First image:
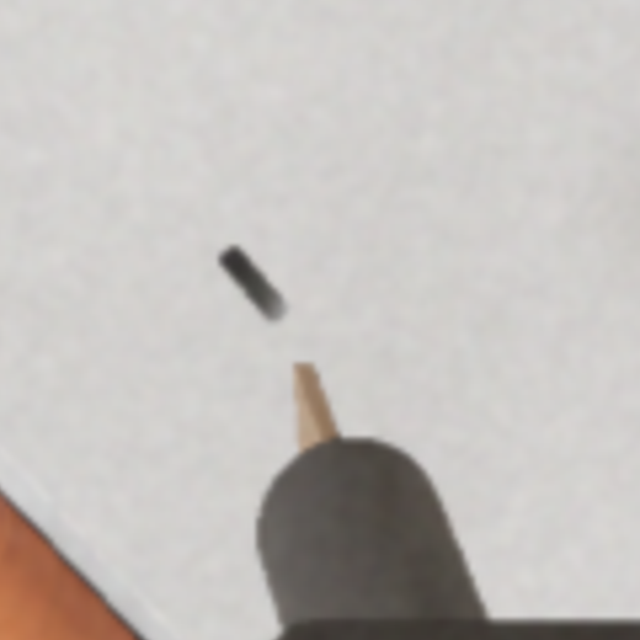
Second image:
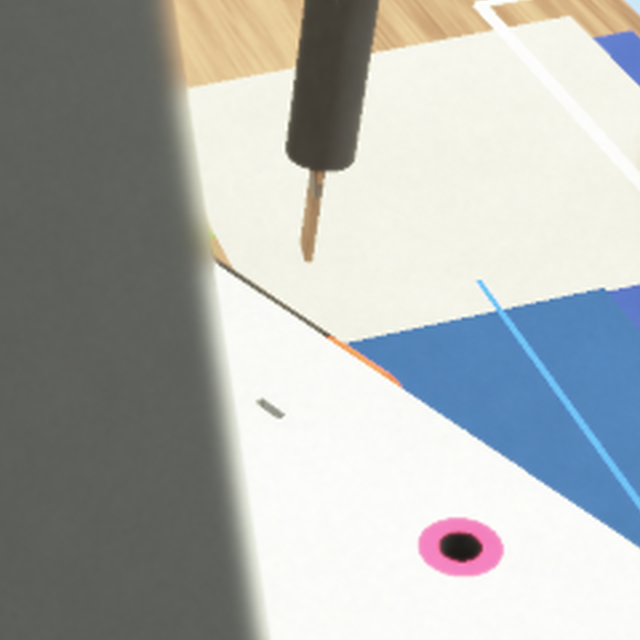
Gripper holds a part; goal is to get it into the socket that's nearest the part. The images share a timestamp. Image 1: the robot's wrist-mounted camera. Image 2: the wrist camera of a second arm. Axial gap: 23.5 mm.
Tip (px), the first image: (305,406)
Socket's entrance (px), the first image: (253,284)
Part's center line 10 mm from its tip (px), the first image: (343,510)
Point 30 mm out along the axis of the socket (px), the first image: (448,521)
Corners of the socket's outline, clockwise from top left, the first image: (213,259), (235,240), (293,308), (271,327)
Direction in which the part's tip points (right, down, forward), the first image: [-0.25, -0.54, 0.80]
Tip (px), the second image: (306,252)
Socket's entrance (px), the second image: (270,408)
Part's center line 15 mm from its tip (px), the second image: (323,127)
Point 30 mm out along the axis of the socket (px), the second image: (266,187)
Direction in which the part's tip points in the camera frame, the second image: [-0.06, 0.84, 0.54]
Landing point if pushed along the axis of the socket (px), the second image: (306,422)
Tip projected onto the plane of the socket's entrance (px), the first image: (166,230)
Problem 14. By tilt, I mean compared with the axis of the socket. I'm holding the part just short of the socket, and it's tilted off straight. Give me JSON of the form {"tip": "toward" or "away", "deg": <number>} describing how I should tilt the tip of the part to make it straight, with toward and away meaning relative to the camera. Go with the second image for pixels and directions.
{"tip": "away", "deg": 3.6}
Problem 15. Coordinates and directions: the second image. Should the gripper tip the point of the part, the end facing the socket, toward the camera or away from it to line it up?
Away from it
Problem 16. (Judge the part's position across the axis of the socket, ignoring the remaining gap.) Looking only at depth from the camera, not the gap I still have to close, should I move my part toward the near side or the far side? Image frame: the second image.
Toward the far side.
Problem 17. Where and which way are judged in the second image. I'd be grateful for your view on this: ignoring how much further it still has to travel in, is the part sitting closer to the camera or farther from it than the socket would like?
closer
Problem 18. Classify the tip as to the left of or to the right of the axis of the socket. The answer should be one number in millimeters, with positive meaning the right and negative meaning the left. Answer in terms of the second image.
4.1
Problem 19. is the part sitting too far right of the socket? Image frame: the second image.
yes
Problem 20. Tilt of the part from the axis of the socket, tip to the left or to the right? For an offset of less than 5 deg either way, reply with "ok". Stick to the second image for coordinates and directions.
Left
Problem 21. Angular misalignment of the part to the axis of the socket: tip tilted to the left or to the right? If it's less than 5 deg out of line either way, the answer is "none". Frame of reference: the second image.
Left
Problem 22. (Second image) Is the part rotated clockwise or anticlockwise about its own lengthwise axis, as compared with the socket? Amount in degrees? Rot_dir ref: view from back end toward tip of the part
Clockwise, 34.9 deg
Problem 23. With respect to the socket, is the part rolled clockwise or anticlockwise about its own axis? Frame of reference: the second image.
Clockwise
